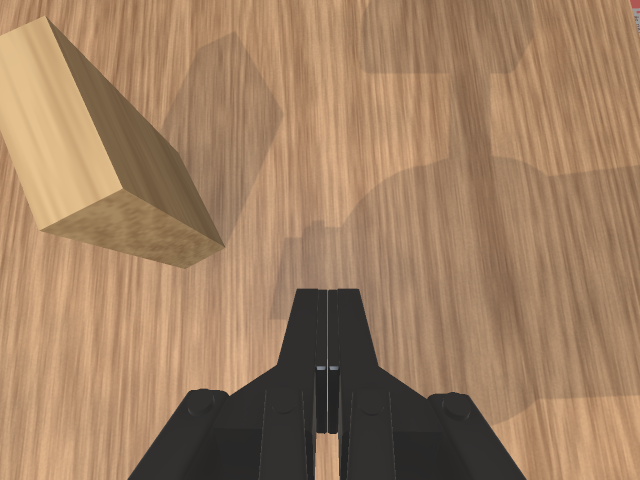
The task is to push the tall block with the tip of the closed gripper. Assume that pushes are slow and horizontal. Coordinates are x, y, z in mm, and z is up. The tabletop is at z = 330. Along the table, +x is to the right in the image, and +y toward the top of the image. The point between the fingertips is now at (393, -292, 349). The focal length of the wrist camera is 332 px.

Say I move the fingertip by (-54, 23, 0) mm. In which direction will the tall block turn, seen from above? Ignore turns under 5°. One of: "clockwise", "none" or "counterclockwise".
clockwise

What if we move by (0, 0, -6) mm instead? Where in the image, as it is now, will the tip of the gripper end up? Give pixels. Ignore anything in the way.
(327, 319)

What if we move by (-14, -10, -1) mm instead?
(280, 356)

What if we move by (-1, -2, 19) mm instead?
(323, 332)

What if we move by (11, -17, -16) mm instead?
(359, 371)
